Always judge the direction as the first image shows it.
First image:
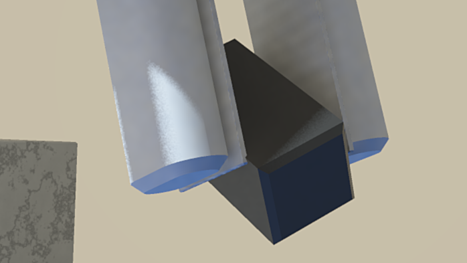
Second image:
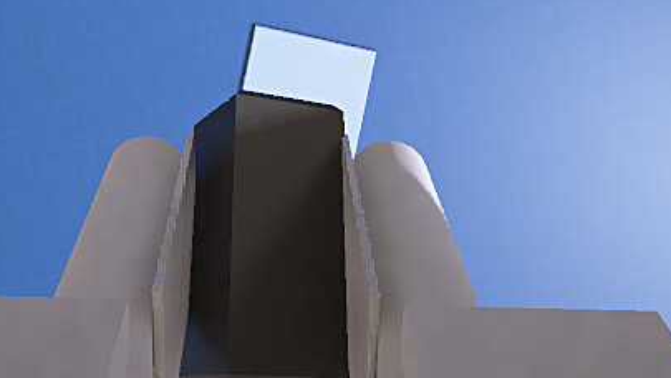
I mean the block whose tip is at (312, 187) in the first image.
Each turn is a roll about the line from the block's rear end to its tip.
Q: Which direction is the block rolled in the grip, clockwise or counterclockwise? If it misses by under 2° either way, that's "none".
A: counterclockwise
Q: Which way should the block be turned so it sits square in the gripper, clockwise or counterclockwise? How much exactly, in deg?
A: 25° clockwise
